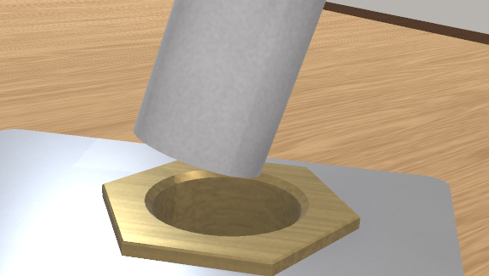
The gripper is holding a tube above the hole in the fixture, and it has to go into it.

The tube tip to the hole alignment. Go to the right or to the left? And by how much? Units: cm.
Right, 0.58 cm
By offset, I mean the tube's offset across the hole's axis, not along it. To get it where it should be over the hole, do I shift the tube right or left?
right
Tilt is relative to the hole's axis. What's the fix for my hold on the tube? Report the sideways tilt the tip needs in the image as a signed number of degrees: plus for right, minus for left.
17.8°
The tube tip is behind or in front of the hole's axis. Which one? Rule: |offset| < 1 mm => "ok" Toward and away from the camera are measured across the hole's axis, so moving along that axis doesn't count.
In front
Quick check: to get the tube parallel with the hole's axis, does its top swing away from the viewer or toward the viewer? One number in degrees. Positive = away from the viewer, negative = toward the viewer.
-7.1
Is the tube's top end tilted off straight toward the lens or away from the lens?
Away from the lens, 7.1 degrees.
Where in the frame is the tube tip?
[198, 150]
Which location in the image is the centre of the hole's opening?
[227, 199]
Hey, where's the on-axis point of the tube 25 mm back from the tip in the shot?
[243, 19]
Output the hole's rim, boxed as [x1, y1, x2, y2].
[151, 171, 302, 232]
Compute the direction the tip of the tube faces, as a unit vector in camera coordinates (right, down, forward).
[-0.35, 0.90, 0.26]
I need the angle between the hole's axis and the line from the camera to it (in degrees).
65.9°
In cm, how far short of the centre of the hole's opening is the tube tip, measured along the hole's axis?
1.18 cm
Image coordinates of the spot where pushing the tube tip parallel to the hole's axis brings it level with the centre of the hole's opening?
[197, 208]
